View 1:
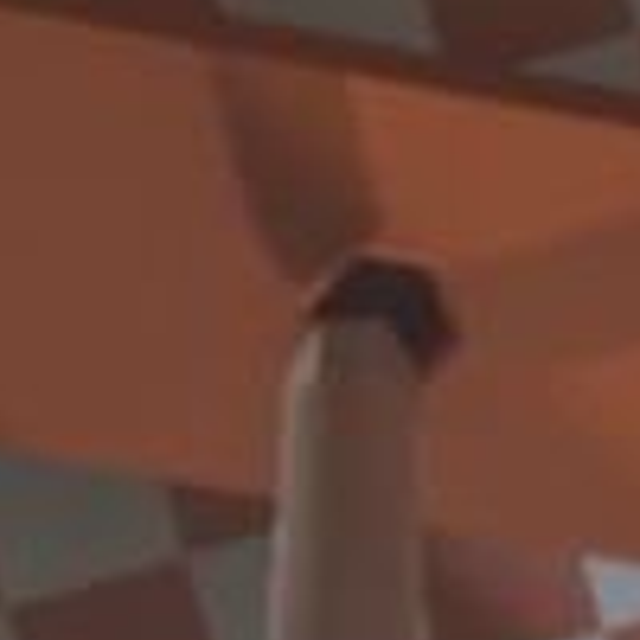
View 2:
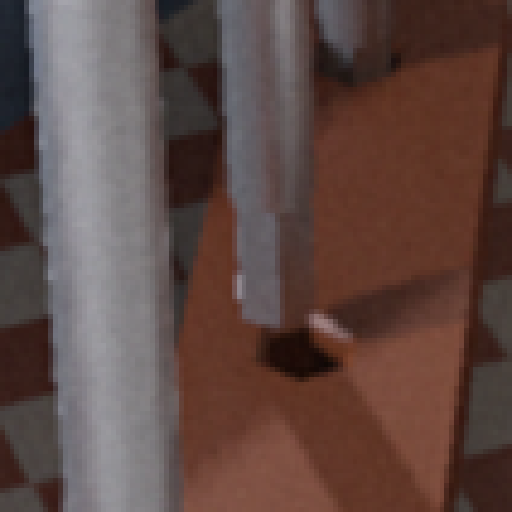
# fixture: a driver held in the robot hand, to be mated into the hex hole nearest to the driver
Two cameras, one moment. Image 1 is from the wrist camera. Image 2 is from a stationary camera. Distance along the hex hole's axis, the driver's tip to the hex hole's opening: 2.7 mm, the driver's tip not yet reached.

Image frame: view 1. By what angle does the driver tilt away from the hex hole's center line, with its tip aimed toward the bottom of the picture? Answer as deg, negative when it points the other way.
0
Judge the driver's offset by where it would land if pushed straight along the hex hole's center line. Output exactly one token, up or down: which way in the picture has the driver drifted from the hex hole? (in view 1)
down
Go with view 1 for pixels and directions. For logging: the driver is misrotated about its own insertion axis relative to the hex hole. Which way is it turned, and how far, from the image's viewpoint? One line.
counterclockwise 11 degrees
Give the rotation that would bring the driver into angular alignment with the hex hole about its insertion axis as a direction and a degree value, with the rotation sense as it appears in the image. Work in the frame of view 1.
clockwise 11 deg
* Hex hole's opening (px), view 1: [380, 323]
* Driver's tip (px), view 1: [353, 375]
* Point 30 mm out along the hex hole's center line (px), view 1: [379, 503]
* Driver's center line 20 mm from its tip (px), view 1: [350, 496]
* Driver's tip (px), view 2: [278, 306]
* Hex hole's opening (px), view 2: [306, 346]
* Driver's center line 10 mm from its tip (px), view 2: [273, 187]
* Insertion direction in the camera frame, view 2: [0.04, 0.88, 0.46]
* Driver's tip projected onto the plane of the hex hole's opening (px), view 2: [279, 337]
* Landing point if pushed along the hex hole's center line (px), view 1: [353, 361]
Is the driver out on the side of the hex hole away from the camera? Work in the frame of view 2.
Yes
